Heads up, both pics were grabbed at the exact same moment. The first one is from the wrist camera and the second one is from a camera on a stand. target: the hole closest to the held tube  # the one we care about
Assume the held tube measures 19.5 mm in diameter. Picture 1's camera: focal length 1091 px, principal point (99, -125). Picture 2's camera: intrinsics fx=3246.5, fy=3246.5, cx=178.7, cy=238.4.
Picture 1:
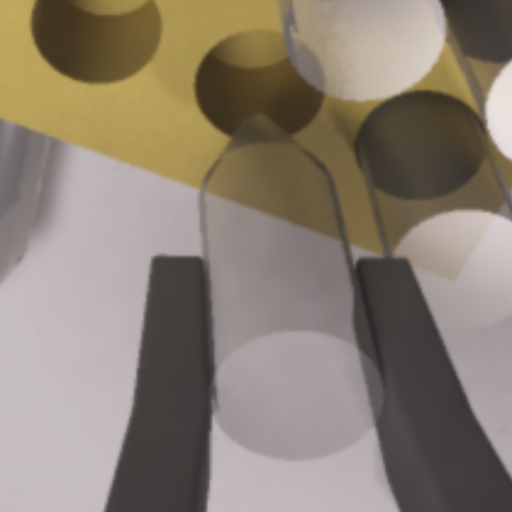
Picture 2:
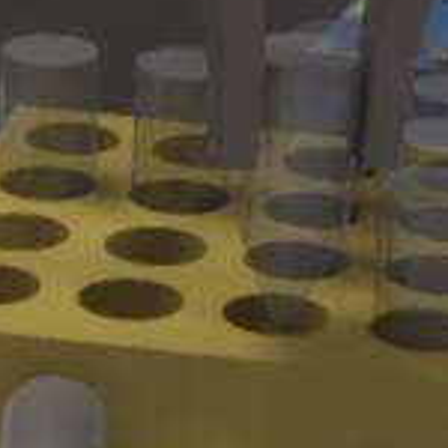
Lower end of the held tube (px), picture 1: (257, 126)
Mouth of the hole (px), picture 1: (259, 87)
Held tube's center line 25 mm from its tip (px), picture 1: (272, 235)
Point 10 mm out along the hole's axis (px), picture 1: (264, 123)
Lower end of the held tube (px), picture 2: (282, 317)
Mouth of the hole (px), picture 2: (276, 314)
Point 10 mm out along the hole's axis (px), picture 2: (279, 264)
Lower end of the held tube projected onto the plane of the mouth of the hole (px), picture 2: (282, 327)
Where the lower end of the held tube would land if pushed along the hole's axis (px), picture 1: (256, 119)
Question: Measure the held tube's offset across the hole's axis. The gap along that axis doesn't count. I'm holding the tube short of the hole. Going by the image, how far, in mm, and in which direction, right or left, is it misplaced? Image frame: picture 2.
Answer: 1 mm, right
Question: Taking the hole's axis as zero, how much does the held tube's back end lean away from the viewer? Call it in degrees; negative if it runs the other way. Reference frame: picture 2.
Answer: -1.2
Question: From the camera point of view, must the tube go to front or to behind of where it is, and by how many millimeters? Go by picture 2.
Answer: To behind, 6 mm
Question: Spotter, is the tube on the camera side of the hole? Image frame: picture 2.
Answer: Yes
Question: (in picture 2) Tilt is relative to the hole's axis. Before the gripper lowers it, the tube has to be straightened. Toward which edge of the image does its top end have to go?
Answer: Left
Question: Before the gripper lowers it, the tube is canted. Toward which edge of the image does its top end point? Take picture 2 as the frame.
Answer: Right
